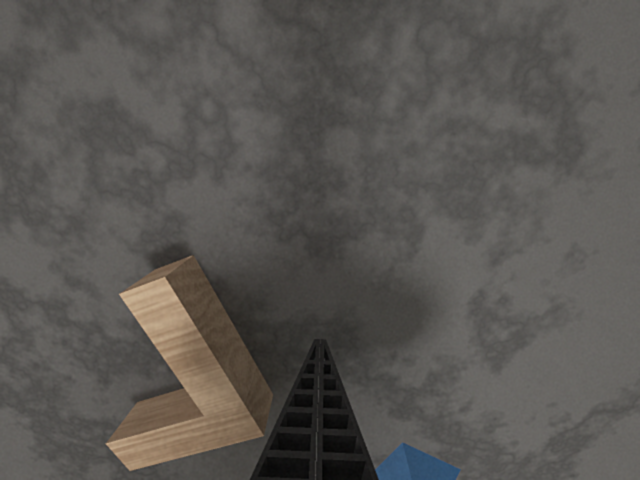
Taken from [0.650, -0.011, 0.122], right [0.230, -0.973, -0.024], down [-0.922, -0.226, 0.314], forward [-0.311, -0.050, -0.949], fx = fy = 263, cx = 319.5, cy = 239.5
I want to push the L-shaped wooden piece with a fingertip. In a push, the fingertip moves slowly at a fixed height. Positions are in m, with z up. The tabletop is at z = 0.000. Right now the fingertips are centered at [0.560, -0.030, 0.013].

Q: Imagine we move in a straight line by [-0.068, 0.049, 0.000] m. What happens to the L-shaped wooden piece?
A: It slides, and turns clockwise by about 35° (seen from above).

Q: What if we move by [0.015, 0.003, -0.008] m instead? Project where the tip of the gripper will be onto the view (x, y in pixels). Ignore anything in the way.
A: [321, 308]

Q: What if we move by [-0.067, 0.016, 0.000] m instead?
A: [267, 430]

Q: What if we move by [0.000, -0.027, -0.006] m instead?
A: [369, 347]

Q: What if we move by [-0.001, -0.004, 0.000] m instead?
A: [326, 348]
